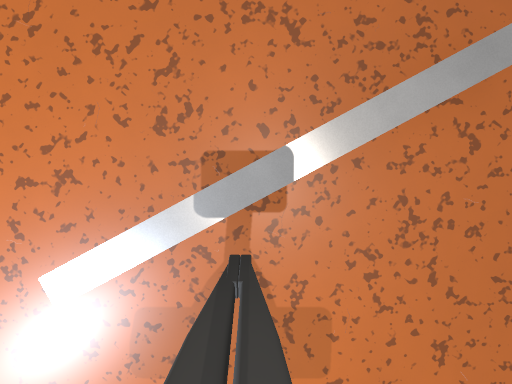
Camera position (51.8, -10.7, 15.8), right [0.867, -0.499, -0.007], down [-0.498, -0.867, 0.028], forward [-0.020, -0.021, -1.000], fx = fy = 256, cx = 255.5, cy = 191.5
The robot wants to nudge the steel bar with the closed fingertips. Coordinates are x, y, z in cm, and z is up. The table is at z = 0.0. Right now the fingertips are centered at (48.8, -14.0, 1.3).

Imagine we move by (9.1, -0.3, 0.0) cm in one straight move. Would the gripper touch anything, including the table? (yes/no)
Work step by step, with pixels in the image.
Path of the gripper's tip: (240, 262) to (382, 188)
Height above the table: 1.3 cm to 1.3 cm
Nothing is in the way.
Answer: no

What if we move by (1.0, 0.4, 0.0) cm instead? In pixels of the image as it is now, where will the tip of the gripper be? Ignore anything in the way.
(252, 246)
